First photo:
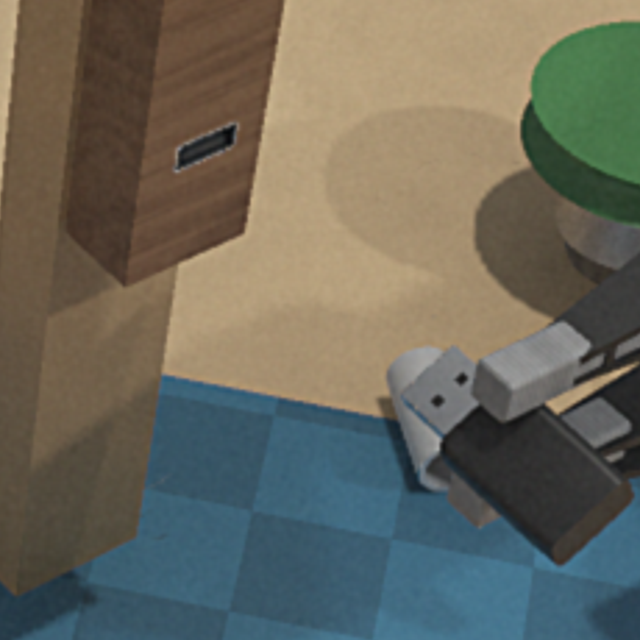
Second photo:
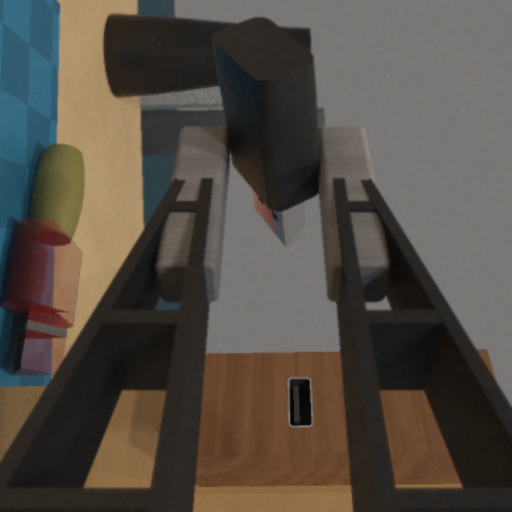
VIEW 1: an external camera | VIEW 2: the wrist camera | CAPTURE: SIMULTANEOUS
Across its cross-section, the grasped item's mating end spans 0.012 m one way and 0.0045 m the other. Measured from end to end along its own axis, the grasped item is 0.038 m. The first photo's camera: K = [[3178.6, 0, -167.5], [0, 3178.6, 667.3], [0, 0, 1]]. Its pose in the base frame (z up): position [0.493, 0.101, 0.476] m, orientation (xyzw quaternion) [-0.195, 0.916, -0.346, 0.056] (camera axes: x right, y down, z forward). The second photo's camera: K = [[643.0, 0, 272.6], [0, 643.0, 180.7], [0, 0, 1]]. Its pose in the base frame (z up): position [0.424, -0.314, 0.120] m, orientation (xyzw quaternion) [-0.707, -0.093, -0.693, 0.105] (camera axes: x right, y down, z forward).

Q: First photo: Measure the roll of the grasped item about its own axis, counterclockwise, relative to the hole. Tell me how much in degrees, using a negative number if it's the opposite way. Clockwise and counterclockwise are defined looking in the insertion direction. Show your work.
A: Across its leading end, its midline runs from x=401, y=399 to x=455, y=349
Matched to the hole, that would run from x=401, y=388 to x=455, y=359
So it's rolled about 30° counterclockwise
So: 30

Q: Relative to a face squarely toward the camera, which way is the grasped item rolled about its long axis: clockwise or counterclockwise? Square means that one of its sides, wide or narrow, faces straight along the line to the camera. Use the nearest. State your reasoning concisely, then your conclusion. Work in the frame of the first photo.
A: Across its leading end, its midline runs from x=401, y=399 to x=455, y=349
Square to the camera, that would run from x=403, y=401 to x=454, y=346
So it's rolled about 10° clockwise
So: Clockwise

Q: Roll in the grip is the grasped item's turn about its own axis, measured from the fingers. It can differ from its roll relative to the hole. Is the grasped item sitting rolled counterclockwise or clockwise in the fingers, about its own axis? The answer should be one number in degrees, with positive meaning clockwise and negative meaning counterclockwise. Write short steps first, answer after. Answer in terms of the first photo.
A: Across its leading end, its midline runs from x=401, y=399 to x=455, y=349
Square in the fingers, that would run from x=401, y=388 to x=455, y=359
So it's rolled about 30° counterclockwise
So: -30

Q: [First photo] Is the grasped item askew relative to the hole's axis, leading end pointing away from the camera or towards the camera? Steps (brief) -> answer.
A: If it were straight, the grasped item would be seen about 62° from end-on
It's seen about 65° from end-on
Its rear end leans 65 - 62 = 3° away from the camera, so its leading end points towards the camera
So: Towards

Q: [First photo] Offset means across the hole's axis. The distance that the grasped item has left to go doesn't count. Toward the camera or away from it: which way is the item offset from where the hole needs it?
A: Away

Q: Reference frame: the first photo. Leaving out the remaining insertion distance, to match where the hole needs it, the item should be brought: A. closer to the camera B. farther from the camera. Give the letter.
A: A

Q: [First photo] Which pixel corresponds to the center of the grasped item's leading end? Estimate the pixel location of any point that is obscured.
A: x=428, y=374

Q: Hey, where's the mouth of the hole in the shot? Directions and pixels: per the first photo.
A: x=206, y=146

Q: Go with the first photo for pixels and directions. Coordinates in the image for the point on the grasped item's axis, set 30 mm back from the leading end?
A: x=556, y=490

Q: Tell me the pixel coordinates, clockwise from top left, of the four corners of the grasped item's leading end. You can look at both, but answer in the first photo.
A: x=398, y=393, x=453, y=343, x=458, y=354, x=403, y=404

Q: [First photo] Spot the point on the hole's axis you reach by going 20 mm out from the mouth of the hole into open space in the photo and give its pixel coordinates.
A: x=279, y=211

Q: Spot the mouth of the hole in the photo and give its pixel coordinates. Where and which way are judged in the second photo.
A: x=300, y=401

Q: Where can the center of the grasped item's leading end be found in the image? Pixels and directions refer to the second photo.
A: x=280, y=223

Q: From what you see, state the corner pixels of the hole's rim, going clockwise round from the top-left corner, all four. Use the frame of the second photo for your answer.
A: x=289, y=378, x=309, y=378, x=311, y=425, x=290, y=425

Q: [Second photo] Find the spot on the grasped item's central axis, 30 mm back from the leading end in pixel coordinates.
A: x=266, y=93

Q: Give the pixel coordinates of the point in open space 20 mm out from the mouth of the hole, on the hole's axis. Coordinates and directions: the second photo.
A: x=300, y=355

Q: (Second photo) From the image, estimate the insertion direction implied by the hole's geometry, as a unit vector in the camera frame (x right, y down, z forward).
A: [0.03, 0.75, 0.66]

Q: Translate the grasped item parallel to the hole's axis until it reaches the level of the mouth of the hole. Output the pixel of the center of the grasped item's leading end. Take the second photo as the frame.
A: x=285, y=396

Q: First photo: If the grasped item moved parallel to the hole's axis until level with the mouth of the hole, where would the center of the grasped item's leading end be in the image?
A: x=196, y=166
